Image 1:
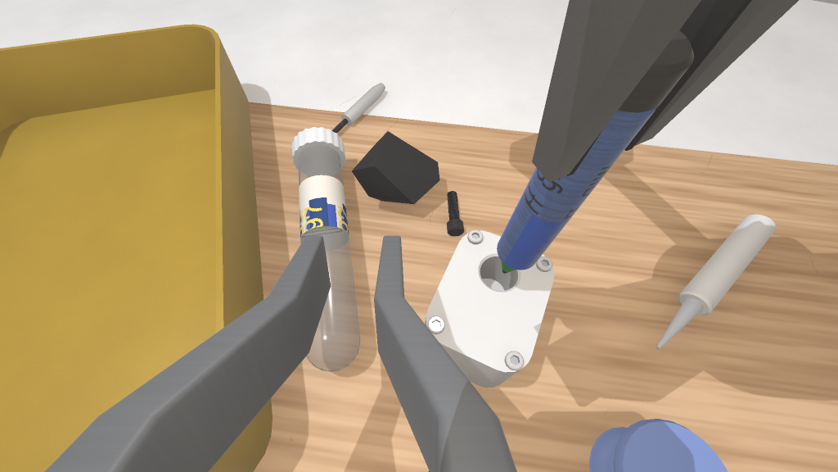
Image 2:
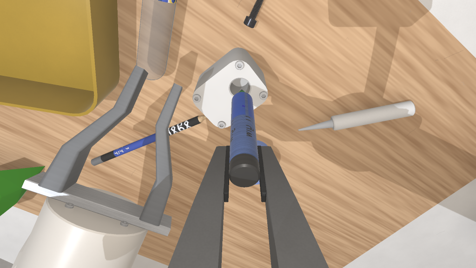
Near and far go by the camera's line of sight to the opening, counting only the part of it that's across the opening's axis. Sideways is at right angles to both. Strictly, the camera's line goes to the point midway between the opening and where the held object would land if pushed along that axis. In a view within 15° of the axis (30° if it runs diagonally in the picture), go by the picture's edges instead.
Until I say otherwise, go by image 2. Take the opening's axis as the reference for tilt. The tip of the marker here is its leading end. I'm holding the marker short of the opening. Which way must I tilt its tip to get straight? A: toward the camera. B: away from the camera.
B
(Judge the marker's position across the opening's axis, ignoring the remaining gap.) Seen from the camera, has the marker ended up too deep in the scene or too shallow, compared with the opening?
Too deep
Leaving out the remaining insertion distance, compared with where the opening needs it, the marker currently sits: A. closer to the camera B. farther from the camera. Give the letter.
B
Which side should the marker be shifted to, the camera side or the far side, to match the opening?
The camera side, 1 mm.
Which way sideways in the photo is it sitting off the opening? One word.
right
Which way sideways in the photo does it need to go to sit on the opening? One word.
left
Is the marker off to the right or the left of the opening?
It's off to the right.
